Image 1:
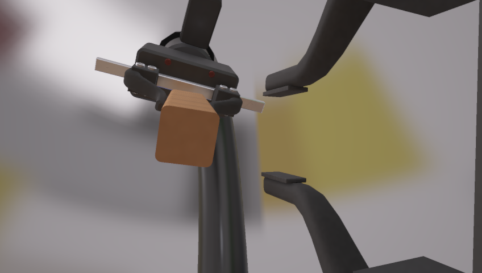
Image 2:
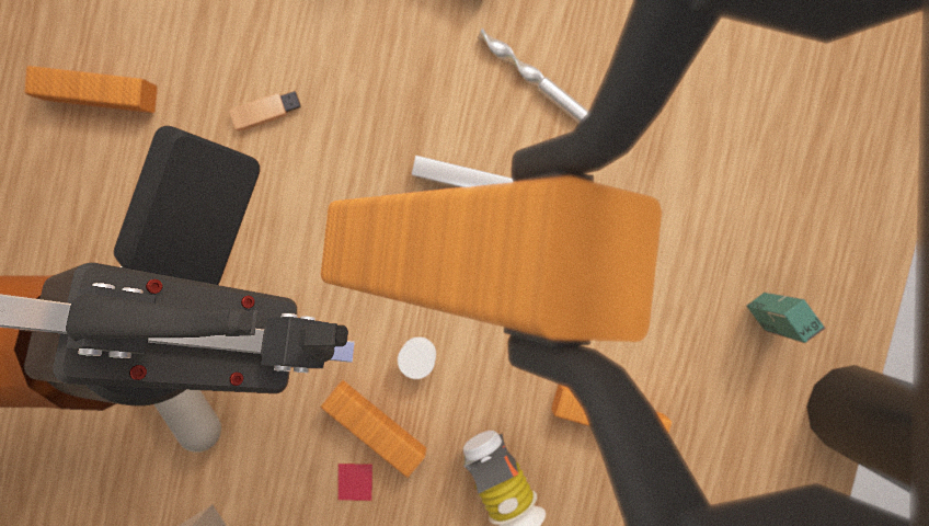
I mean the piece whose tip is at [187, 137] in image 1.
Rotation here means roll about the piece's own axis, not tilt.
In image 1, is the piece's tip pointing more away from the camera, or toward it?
Toward
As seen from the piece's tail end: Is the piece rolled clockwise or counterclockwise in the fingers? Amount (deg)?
Clockwise, 5°
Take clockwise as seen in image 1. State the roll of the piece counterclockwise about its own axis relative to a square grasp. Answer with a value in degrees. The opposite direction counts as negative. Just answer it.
+5
